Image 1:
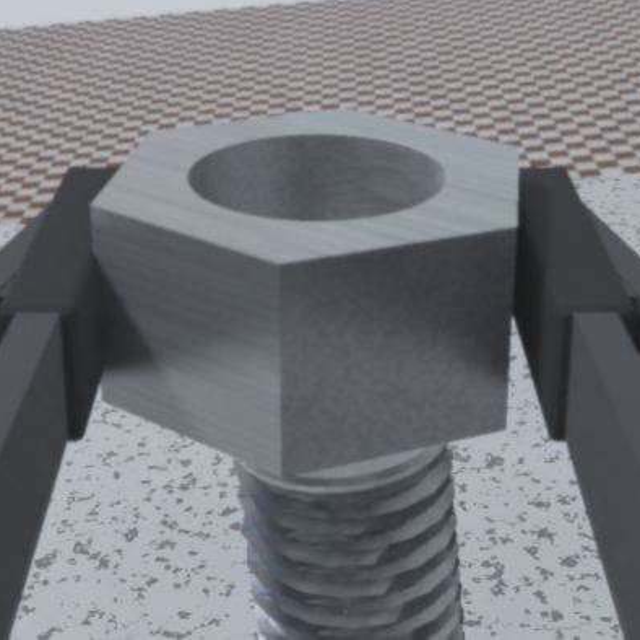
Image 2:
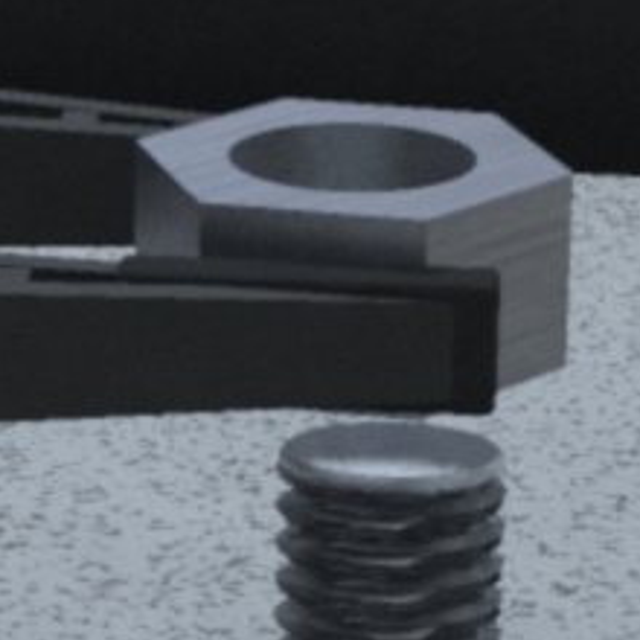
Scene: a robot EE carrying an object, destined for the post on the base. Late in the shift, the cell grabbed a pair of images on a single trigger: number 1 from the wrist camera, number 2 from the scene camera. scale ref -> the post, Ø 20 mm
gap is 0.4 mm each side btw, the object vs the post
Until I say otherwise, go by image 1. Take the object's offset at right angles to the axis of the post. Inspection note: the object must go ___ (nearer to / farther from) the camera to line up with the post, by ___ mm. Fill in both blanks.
Farther from, 4 mm
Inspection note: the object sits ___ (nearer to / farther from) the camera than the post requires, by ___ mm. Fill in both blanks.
Nearer to, 4 mm
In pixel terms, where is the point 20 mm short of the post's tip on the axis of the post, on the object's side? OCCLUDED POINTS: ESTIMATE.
[319, 213]
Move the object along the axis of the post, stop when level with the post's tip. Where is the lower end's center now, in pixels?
[325, 447]
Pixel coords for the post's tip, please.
[340, 423]
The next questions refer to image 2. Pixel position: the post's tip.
[392, 448]
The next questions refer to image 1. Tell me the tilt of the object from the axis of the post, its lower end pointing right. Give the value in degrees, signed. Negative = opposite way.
-5
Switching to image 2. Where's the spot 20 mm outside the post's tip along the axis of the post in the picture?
[399, 215]
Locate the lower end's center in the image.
[348, 350]
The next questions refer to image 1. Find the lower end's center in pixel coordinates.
[316, 364]
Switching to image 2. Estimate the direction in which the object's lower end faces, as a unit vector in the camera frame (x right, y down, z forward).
[-0.02, 0.95, 0.32]
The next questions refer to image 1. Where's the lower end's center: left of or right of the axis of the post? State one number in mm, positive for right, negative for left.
-2
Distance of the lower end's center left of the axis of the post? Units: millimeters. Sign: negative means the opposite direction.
2
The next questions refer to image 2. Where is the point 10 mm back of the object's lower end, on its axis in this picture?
[351, 237]
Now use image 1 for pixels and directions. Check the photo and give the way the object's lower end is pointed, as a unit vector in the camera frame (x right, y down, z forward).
[0.00, 0.94, 0.35]
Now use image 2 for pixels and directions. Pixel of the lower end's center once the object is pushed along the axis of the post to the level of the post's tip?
[346, 442]
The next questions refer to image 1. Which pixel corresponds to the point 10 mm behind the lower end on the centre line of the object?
[316, 254]
